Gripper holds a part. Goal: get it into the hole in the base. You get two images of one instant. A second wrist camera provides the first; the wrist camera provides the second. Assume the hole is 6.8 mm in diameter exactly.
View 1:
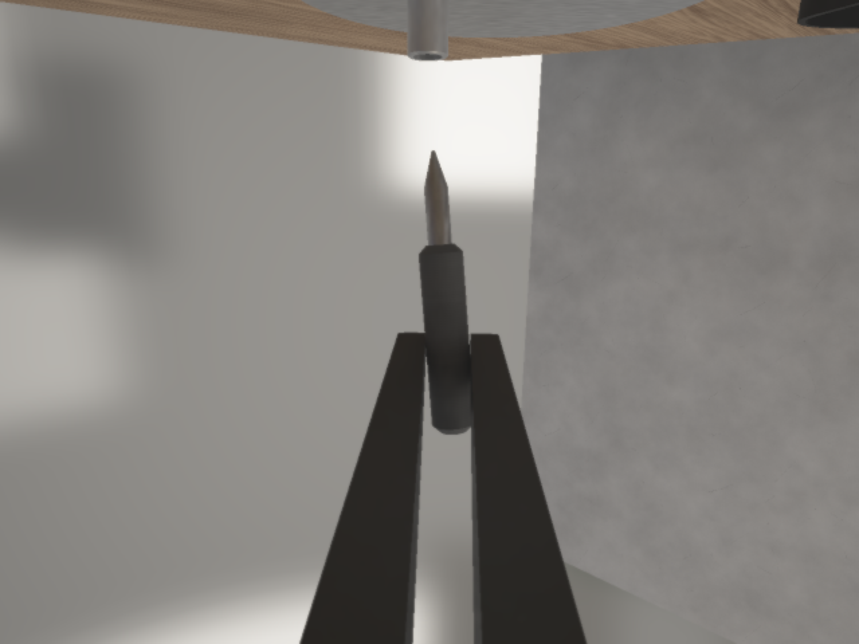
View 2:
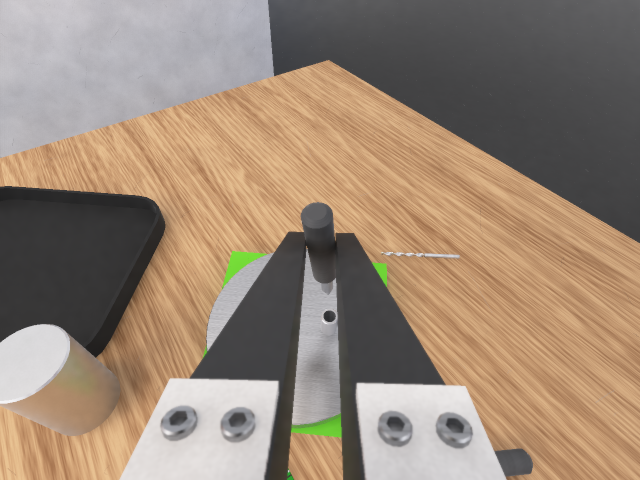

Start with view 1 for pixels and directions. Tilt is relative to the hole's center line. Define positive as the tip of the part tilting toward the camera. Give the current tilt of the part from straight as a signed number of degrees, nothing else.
-3
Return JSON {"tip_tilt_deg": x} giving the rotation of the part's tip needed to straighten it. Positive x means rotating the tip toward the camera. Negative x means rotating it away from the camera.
{"tip_tilt_deg": 3}
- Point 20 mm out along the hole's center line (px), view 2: (330, 300)
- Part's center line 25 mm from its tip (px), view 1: (440, 253)
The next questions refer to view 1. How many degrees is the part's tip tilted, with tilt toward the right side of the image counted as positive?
-5°
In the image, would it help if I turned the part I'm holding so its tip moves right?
Yes
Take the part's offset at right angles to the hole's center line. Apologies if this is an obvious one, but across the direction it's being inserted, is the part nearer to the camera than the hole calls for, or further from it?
further
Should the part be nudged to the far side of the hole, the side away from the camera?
No
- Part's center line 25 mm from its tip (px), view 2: (325, 271)
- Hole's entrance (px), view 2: (329, 316)
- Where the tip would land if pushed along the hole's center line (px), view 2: (327, 310)
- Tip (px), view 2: (328, 294)
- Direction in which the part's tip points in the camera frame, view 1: [-0.08, -0.99, -0.14]
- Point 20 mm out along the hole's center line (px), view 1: (427, 147)
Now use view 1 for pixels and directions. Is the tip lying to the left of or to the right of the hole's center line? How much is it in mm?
Right, 1.4 mm
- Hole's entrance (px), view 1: (427, 57)
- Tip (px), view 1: (433, 150)
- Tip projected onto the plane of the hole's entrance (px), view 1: (433, 60)
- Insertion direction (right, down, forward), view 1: [0.00, -0.98, -0.20]
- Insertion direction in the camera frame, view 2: [-0.01, 0.57, 0.82]
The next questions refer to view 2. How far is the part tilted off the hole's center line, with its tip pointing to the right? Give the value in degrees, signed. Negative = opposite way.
5
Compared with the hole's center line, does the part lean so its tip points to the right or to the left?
Right
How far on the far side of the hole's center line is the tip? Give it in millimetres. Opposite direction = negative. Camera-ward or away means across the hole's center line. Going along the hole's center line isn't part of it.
3.2
